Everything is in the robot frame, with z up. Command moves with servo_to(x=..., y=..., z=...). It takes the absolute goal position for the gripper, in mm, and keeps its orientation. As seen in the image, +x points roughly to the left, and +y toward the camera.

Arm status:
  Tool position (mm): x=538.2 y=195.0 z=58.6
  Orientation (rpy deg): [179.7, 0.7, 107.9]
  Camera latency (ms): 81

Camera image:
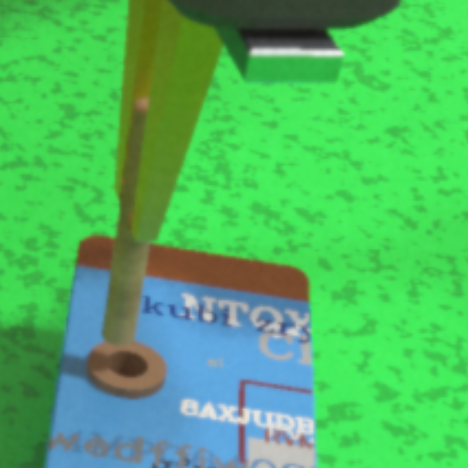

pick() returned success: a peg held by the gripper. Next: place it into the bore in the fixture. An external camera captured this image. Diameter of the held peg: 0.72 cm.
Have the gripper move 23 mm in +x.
servo_to(x=561.2, y=195.0, z=58.6)
